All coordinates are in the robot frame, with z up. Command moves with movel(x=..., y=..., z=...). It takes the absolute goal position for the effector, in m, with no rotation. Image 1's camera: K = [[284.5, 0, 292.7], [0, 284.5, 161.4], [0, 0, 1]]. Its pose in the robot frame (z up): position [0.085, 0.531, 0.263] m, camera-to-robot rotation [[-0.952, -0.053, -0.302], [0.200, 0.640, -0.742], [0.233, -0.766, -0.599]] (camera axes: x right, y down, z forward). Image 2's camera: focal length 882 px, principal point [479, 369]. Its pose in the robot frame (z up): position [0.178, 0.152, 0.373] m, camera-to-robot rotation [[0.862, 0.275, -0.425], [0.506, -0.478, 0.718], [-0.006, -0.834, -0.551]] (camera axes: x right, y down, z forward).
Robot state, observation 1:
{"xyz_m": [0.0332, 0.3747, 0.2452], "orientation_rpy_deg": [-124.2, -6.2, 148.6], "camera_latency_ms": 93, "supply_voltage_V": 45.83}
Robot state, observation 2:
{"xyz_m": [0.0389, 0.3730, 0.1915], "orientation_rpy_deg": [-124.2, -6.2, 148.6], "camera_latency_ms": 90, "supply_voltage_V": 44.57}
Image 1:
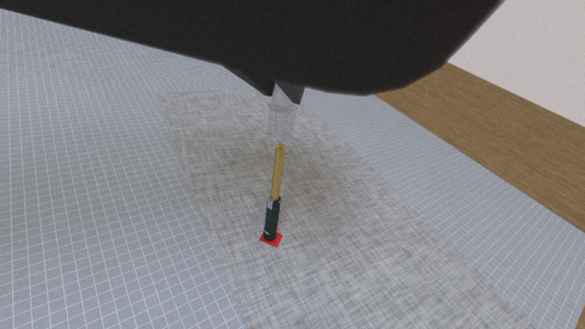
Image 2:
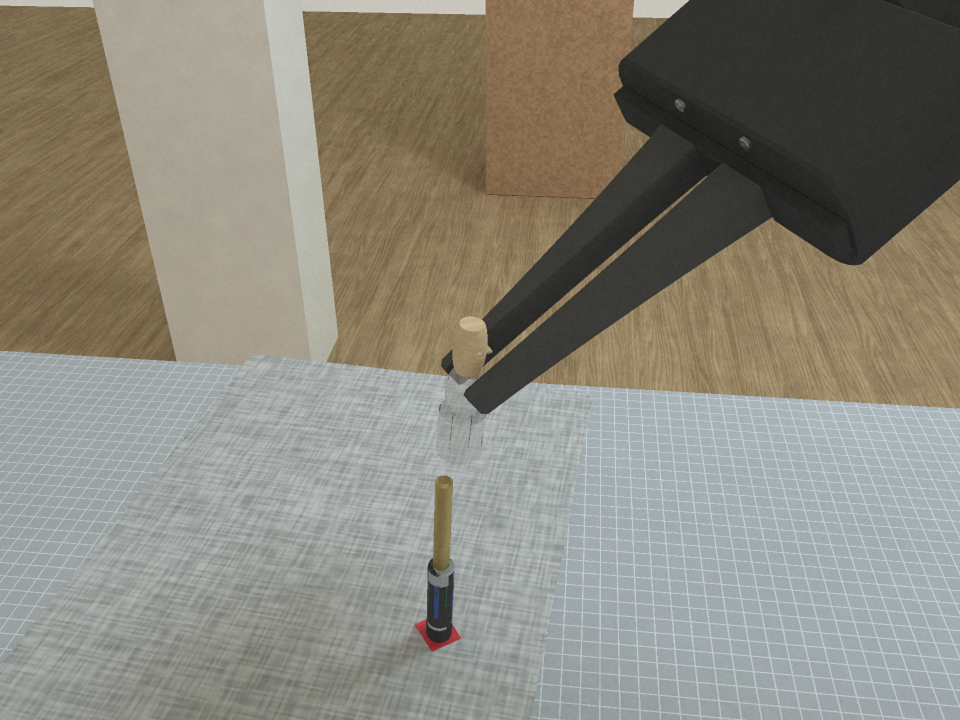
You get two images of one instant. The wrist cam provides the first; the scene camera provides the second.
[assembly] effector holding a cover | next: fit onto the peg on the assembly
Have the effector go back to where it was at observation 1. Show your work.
Now at [0.0389, 0.3730, 0.1915]
Move by [-0.0057, 0.0017, 0.0537]
x: 0.0389 - 0.0057 = 0.0332
y: 0.3730 + 0.0017 = 0.3747
z: 0.1915 + 0.0537 = 0.2452
Answer: movel(x=0.0332, y=0.3747, z=0.2452)

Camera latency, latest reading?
90 ms
